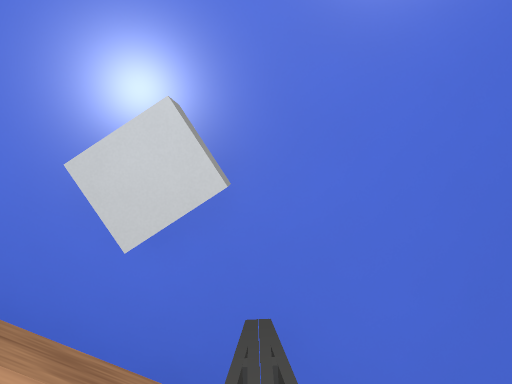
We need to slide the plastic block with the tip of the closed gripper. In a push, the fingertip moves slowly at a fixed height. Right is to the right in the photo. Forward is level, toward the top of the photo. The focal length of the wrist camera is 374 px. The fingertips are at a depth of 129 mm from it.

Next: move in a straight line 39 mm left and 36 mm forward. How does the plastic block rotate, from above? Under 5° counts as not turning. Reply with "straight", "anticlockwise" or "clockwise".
clockwise

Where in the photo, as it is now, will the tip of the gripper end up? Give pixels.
(143, 224)
